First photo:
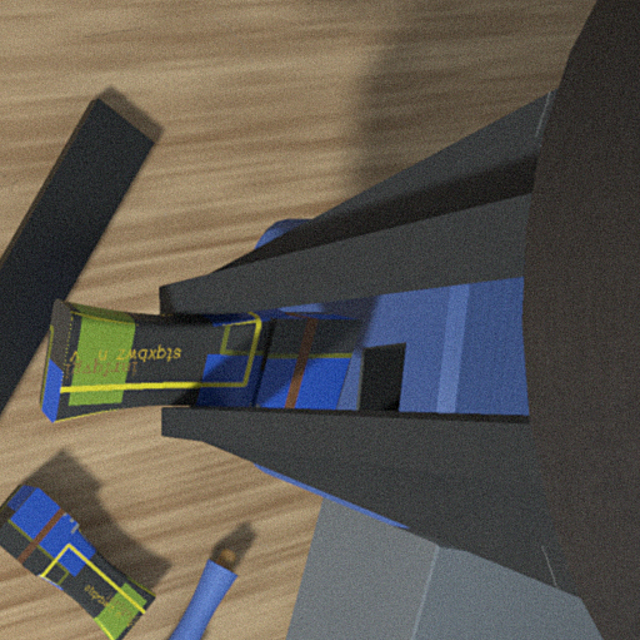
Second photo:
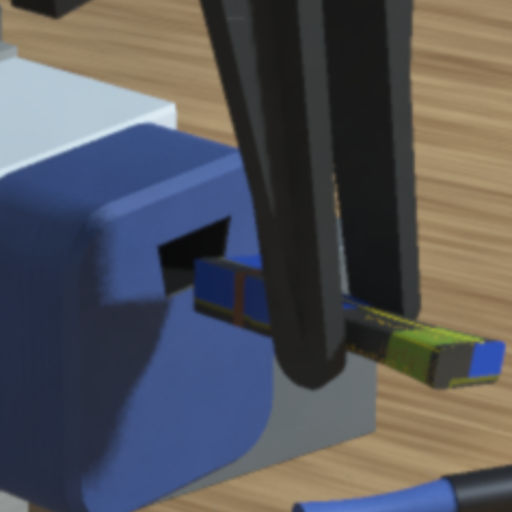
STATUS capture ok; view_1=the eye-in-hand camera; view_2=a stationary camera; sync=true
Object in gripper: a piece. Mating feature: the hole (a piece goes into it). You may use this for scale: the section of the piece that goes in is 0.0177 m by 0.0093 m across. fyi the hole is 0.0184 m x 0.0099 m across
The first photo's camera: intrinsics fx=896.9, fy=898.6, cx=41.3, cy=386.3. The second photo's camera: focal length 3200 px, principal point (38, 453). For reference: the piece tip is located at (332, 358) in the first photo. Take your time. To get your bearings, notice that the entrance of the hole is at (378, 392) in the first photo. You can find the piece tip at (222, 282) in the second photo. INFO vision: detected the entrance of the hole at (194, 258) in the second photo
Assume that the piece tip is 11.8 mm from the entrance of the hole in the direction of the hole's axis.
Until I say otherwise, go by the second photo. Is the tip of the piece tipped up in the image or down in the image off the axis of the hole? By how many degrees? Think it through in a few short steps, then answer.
Tip at (222, 282)
50 mm back along its center line: (459, 362)
If it were straight, that would be at (459, 362)
The difference has a component of 0.0 px down in the image
At about 6.3 px/mm, that's 0.0 / 6.3 = 0.0 mm
Its back end leans asin(0.0 / 50) = 0° that way
So: 0 degrees

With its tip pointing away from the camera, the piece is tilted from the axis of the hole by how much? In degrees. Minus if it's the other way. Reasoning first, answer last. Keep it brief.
Tip at (222, 282)
50 mm back along its center line: (459, 362)
If it were straight, that would be at (459, 362)
The difference has a component of 0.0 px away from the camera
At about 3.43 px/mm, that's 0.0 / 3.43 = 0.0 mm
Its back end leans asin(0.0 / 50) = 0° that way
So: 0

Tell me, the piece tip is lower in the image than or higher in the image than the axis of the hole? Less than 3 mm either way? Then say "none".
none

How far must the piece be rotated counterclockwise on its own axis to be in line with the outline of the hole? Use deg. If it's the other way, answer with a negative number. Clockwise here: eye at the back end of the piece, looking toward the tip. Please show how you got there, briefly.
Across its tip, its midline runs from (217, 307) to (226, 257)
Matched to the hole, that would run from (222, 306) to (222, 258)
So it's rolled about 15° clockwise
So: 15

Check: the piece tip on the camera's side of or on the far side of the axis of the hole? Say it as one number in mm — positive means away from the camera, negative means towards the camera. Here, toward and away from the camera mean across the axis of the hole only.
-5.8

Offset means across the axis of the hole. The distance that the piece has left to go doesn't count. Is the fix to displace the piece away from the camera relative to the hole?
Yes
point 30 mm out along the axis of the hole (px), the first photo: (237, 396)
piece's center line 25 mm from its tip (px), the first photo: (208, 360)
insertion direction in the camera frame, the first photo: [0.93, -0.02, 0.38]
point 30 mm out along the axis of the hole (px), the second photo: (329, 303)
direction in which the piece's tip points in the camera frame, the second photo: [-0.72, -0.29, 0.63]
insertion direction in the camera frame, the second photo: [-0.72, -0.29, 0.63]
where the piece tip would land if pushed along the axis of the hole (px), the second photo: (170, 265)
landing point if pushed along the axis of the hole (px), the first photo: (385, 358)

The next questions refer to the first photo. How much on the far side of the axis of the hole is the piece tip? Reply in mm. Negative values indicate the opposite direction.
-1.8

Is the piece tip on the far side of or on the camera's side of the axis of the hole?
camera's side
